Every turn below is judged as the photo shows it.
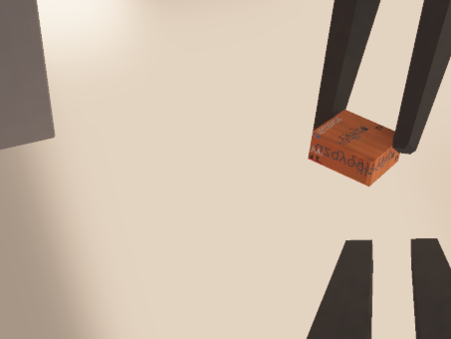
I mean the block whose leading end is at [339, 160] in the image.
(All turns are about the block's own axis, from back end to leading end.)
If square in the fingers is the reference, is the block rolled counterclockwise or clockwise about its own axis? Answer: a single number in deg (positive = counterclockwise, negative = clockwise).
-17

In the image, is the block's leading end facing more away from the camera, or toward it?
Toward
